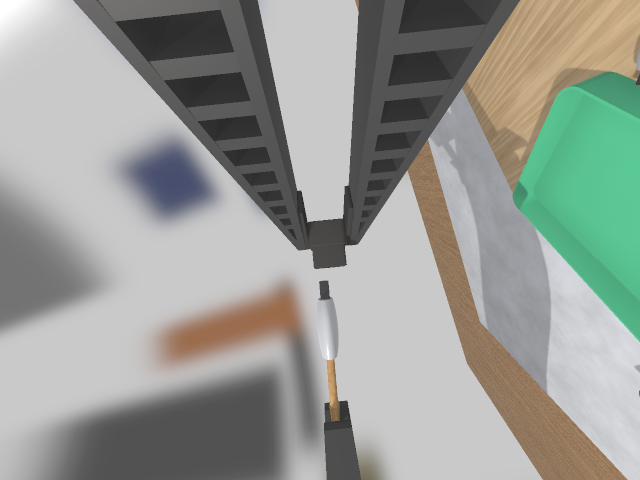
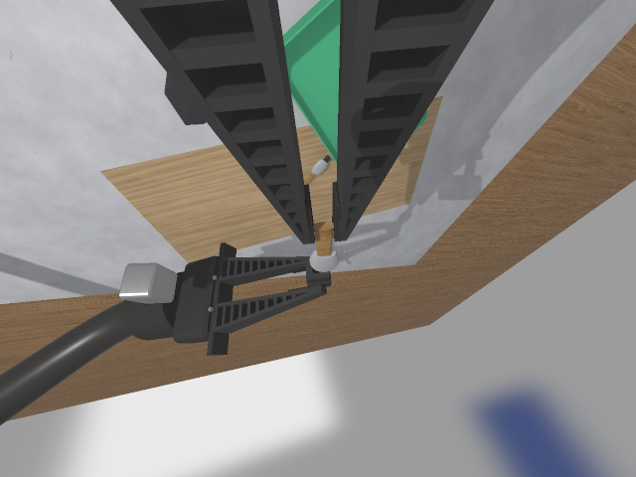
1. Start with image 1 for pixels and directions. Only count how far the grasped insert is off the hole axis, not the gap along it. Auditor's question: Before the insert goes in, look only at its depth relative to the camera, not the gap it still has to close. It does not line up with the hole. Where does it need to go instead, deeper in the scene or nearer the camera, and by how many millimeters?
Nearer the camera, 6.4 mm
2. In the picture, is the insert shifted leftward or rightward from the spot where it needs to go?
It's shifted leftward.
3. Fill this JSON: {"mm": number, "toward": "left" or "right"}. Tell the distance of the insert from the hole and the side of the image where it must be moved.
{"mm": 4.3, "toward": "right"}
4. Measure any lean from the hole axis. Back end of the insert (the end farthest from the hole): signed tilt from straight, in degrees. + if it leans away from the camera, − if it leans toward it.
2°
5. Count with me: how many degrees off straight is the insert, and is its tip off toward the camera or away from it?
2 degrees, toward the camera.
